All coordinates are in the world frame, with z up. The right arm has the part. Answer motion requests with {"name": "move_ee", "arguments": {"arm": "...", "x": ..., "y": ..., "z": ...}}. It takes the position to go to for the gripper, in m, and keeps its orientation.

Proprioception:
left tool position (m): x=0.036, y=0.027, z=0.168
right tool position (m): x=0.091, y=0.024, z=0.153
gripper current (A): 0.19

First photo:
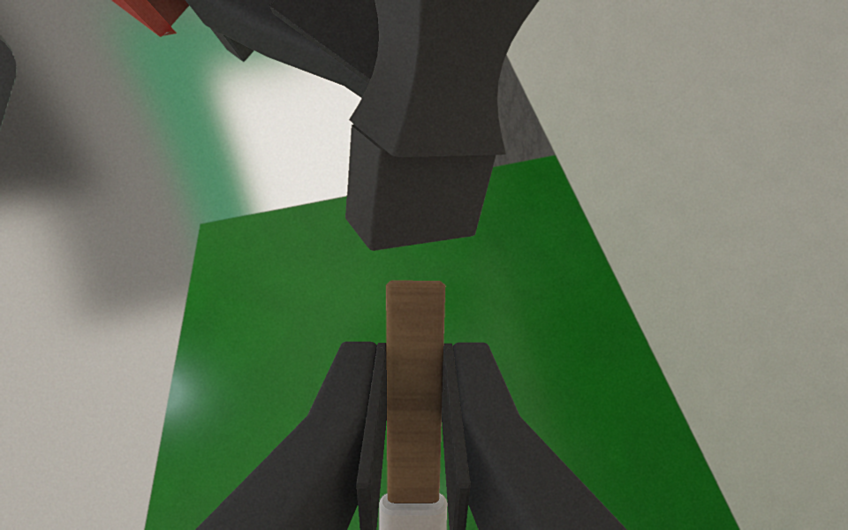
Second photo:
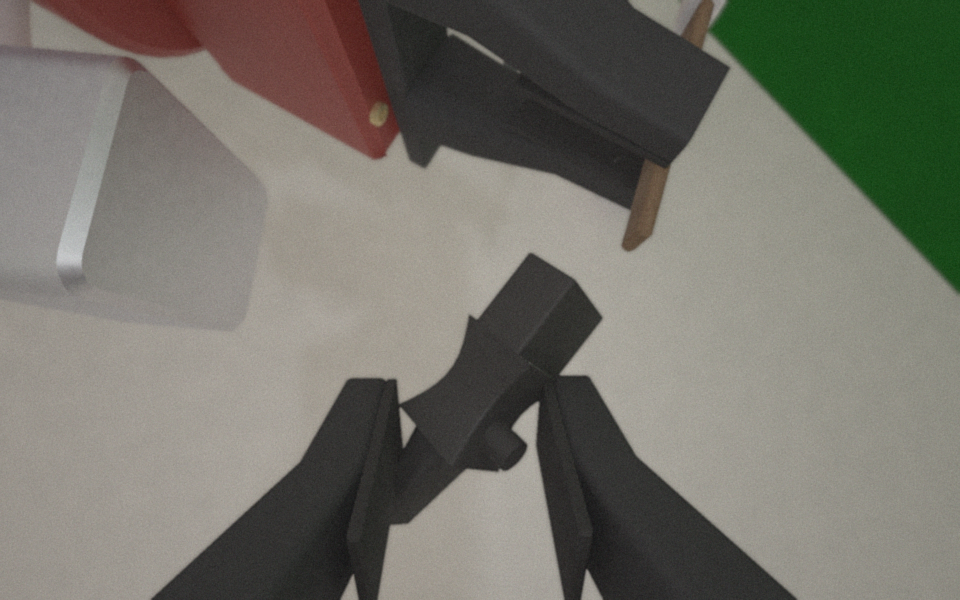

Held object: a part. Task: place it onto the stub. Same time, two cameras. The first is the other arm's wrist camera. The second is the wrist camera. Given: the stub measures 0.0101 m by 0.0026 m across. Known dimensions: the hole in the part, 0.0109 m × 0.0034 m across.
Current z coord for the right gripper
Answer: 0.153 m
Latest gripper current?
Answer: 0.19 A
